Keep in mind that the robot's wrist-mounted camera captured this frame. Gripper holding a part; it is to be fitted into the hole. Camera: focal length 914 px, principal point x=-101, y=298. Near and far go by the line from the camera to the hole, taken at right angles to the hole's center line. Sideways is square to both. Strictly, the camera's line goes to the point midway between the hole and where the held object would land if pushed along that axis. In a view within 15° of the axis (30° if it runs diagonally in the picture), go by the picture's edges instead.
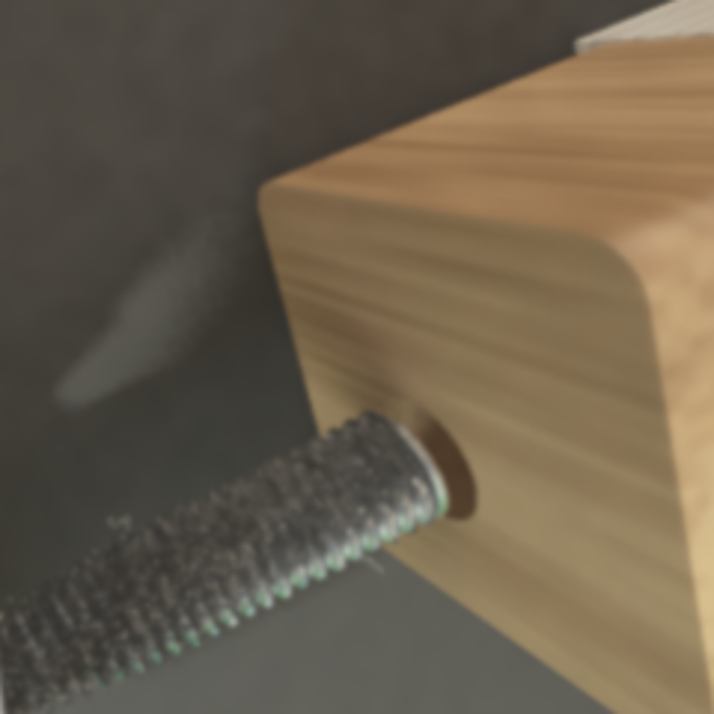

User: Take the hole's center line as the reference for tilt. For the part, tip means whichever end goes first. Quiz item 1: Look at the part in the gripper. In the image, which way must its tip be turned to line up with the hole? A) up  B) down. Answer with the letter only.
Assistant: B

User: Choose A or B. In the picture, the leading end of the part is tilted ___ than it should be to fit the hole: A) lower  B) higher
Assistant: B

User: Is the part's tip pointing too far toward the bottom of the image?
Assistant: No

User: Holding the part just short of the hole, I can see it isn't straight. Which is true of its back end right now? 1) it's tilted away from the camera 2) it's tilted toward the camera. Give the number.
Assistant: 1

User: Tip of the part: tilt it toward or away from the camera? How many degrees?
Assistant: Away, 2°
